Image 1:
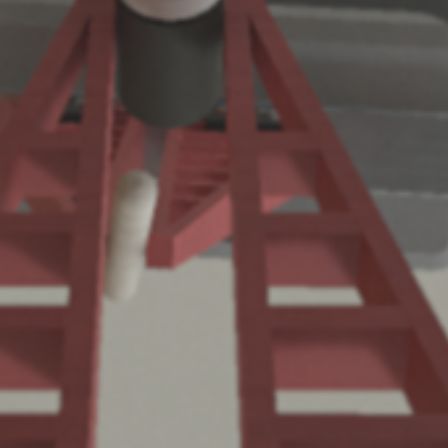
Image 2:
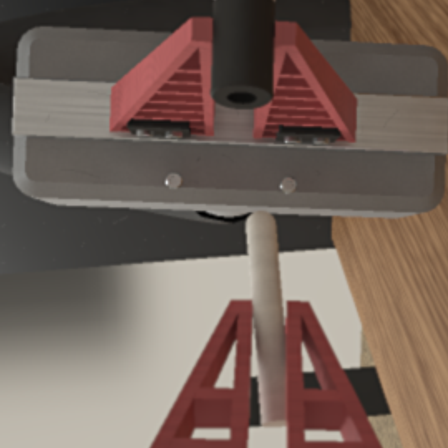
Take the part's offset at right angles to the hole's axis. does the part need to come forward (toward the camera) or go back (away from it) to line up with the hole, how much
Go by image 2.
back, 0.9 mm

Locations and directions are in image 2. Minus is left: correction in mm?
-3.7 mm

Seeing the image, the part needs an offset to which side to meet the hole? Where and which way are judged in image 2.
The left

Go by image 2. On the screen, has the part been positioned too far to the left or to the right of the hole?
It has been positioned too far to the right.

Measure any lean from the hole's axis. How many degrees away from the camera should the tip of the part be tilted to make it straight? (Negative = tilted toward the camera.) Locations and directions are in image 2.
-8.0°

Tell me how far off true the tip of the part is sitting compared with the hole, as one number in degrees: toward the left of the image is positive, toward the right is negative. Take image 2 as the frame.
5.4°

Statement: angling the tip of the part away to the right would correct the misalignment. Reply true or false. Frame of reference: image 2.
true

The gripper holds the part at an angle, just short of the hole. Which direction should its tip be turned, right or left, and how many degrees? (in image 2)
Right, 5.4 degrees
